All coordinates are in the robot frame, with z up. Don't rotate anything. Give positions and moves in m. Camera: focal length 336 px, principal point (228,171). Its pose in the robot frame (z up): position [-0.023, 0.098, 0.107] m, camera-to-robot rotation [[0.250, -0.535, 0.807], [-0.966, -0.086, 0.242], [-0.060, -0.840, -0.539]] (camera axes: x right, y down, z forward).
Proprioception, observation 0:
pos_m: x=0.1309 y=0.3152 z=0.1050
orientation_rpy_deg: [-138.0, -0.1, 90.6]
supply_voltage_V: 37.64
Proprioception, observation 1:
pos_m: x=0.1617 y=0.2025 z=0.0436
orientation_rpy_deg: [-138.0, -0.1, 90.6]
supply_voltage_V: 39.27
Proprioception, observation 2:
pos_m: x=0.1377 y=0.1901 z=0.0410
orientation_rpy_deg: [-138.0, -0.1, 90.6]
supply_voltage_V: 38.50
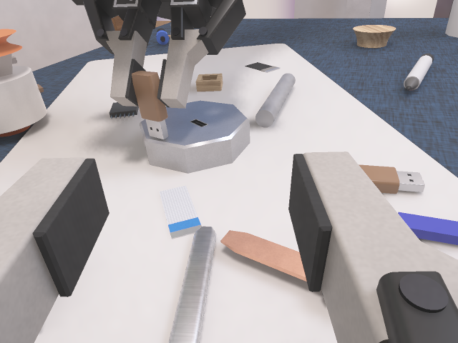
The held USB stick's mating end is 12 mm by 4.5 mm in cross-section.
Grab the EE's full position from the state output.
x=0.1377 y=0.1901 z=0.0410

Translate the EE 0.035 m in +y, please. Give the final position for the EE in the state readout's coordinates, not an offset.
x=0.1377 y=0.2251 z=0.0410

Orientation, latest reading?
[-138.0, -0.1, 90.6]
